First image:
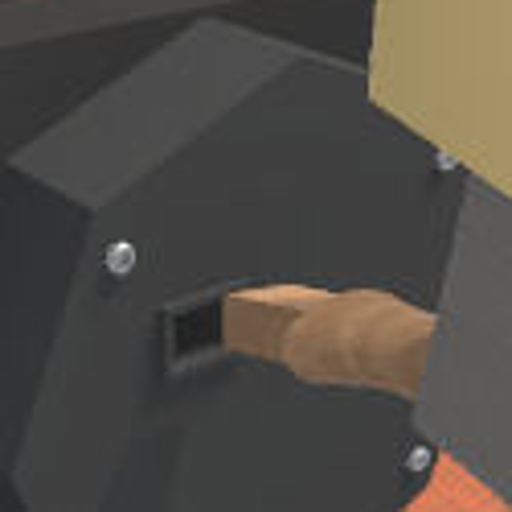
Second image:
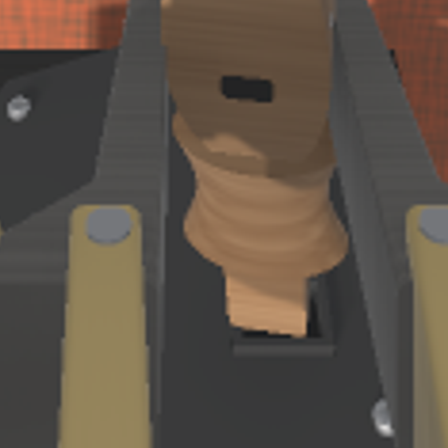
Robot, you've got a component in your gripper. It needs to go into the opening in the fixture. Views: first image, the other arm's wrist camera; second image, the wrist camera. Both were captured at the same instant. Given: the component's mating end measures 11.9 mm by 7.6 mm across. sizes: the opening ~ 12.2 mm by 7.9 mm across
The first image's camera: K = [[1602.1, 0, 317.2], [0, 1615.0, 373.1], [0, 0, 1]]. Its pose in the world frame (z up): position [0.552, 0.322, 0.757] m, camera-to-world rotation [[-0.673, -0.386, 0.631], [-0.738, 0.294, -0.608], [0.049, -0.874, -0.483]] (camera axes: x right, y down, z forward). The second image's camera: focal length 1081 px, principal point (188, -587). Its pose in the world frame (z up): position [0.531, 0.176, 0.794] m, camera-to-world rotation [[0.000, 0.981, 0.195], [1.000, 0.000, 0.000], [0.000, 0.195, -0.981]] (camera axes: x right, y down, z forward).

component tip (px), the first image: (249, 313)
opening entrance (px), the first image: (209, 332)
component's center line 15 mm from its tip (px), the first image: (326, 331)
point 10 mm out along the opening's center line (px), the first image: (253, 358)
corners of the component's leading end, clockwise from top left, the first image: (223, 295), (274, 287), (273, 331), (222, 340)
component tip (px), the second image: (270, 308)
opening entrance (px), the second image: (280, 309)
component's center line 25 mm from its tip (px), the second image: (263, 207)
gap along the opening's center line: 6.3 mm
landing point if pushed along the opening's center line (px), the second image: (270, 340)
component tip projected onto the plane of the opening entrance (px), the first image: (220, 297)

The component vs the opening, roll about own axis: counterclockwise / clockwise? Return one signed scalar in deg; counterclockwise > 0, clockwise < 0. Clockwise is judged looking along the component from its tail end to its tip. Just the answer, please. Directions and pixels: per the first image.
-10

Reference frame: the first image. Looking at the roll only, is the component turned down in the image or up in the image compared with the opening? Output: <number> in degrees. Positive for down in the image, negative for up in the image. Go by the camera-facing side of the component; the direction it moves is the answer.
-10

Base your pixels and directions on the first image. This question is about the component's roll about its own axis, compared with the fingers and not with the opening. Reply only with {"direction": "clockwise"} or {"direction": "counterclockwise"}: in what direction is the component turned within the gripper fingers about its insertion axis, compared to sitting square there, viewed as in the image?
{"direction": "clockwise"}

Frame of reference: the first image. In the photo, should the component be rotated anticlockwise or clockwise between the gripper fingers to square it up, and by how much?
It should be rotated 10° anticlockwise between the fingers.

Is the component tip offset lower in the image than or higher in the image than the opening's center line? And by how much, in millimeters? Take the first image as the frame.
5.1 mm higher

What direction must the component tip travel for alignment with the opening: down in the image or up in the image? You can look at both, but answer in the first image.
down
